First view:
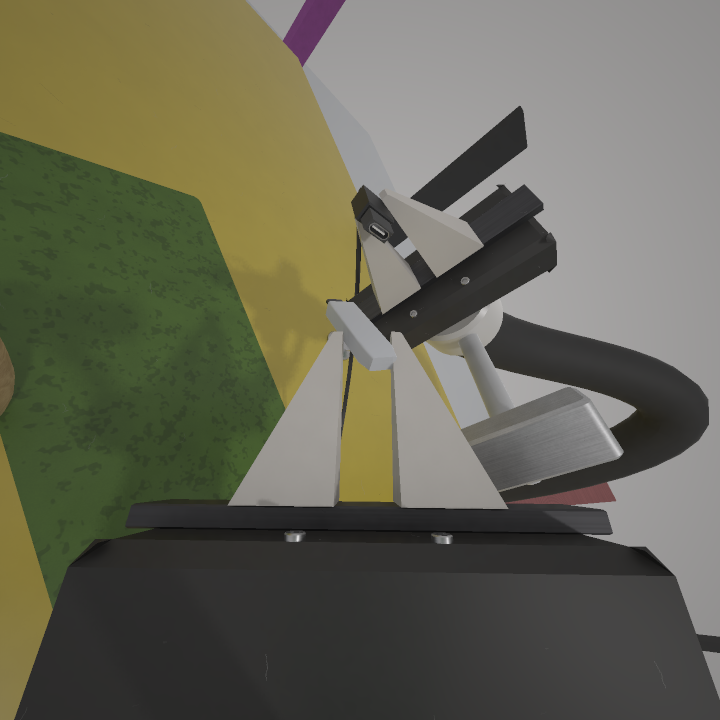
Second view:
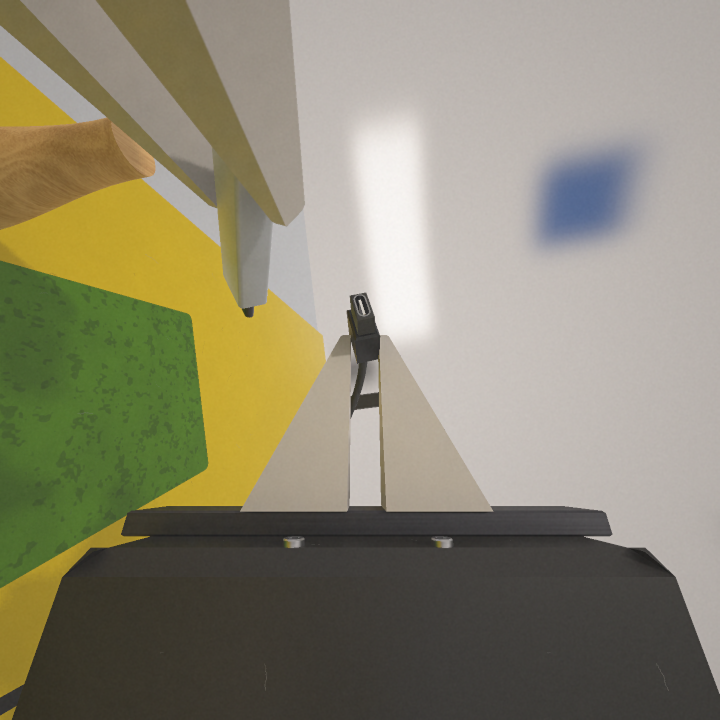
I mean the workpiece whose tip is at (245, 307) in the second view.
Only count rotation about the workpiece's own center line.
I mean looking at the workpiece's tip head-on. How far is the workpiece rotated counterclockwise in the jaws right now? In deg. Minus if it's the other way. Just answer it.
15.8
